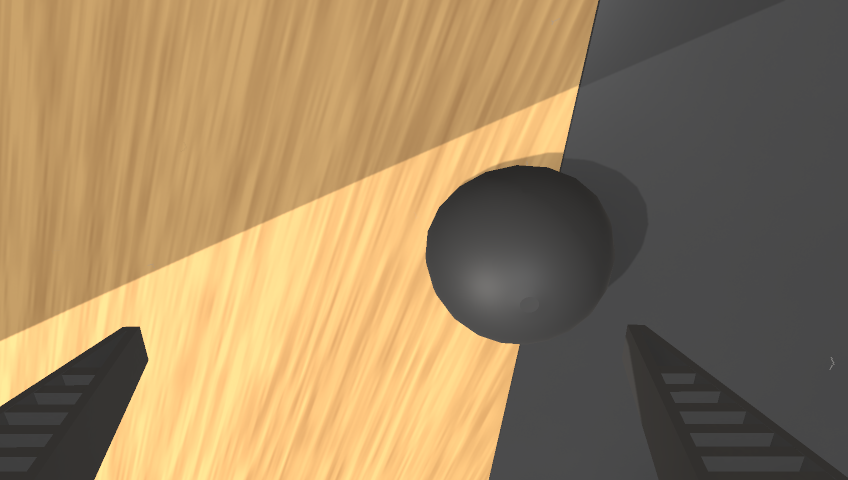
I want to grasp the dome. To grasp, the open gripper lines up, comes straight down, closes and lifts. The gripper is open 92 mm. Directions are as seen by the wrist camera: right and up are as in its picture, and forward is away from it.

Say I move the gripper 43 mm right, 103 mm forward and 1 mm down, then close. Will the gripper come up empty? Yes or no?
Yes

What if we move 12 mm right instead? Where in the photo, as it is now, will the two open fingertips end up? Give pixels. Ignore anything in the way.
[206, 343] and [687, 342]
